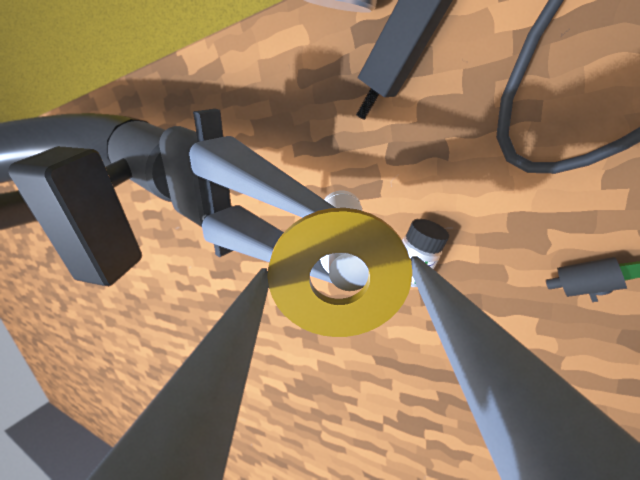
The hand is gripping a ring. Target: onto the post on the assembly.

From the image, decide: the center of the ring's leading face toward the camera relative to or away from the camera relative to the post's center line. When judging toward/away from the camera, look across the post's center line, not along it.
toward
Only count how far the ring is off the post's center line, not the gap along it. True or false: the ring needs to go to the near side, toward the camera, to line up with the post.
False
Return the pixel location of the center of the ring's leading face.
(339, 273)
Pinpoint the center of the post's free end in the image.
(350, 272)
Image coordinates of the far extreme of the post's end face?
(352, 291)
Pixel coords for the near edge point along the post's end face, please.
(348, 253)
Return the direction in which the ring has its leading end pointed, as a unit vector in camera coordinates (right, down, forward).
[0.01, -0.41, 0.91]
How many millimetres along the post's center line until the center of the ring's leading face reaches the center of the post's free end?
4.8 mm
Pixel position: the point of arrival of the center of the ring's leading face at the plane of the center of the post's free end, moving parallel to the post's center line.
(338, 267)
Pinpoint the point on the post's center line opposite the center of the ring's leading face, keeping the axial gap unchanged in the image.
(351, 278)
